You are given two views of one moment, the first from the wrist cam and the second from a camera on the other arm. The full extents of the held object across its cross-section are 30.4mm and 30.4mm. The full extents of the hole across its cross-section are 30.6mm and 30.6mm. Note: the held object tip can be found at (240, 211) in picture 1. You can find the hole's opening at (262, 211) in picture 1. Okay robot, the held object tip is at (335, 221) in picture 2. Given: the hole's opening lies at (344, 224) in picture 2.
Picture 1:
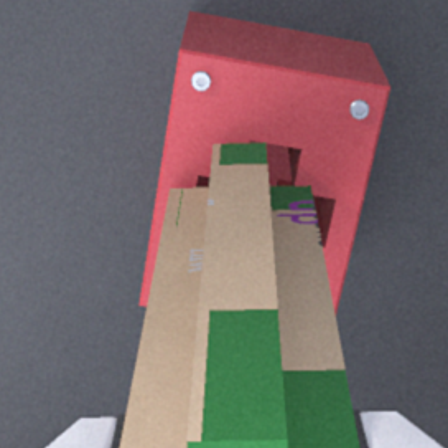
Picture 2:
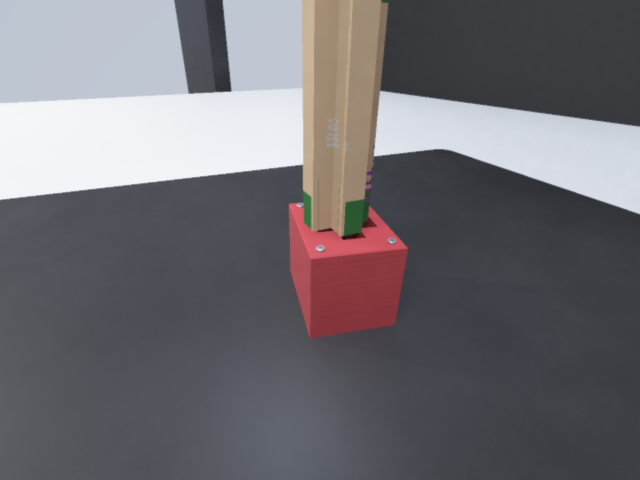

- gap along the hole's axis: 2 mm
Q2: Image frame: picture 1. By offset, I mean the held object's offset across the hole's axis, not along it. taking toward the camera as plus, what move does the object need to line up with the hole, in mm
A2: -1 mm
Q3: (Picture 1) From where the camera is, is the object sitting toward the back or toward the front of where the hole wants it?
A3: front
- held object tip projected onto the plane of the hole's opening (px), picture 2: (335, 225)
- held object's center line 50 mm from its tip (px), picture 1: (240, 300)
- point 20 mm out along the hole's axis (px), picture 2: (347, 186)
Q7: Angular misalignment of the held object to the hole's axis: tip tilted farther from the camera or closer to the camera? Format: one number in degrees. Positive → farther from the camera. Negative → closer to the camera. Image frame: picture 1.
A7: +1
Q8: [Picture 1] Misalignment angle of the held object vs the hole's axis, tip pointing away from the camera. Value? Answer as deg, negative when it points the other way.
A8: +1
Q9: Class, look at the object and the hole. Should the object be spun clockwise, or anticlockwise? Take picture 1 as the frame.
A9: clockwise
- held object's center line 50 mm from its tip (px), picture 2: (340, 115)
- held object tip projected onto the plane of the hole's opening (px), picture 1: (240, 208)
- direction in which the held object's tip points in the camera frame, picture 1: [0.02, -0.42, 0.91]
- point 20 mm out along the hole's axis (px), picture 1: (263, 244)
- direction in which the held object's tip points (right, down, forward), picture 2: [-0.02, 0.88, 0.47]
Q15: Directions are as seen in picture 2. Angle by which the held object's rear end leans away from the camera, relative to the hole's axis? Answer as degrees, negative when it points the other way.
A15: +1
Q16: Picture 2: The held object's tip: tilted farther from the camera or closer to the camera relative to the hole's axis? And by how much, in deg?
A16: closer, 1 degree
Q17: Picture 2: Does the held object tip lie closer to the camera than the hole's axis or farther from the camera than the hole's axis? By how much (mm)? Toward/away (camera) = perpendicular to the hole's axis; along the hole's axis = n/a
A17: closer, 2 mm
